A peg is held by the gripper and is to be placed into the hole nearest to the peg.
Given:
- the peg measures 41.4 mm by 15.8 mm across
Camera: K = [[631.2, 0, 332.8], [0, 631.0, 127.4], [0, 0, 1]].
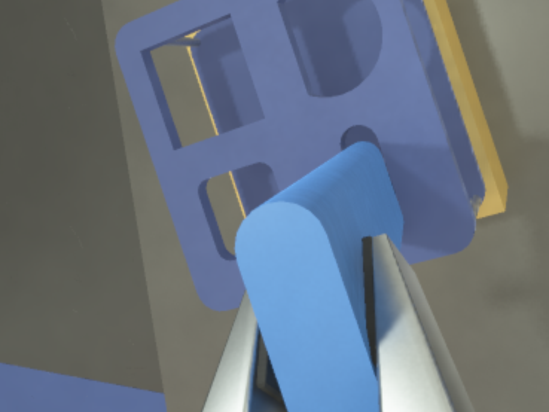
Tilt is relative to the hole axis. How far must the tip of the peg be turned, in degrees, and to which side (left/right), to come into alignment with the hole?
8.9 degrees, right
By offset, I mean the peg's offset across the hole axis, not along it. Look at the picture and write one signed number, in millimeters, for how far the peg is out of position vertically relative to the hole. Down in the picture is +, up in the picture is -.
+6.2 mm
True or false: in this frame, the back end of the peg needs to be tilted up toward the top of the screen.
False
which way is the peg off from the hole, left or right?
right
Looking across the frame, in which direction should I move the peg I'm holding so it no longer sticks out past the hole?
To the left.
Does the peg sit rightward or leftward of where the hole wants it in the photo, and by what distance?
Rightward, 2.4 mm
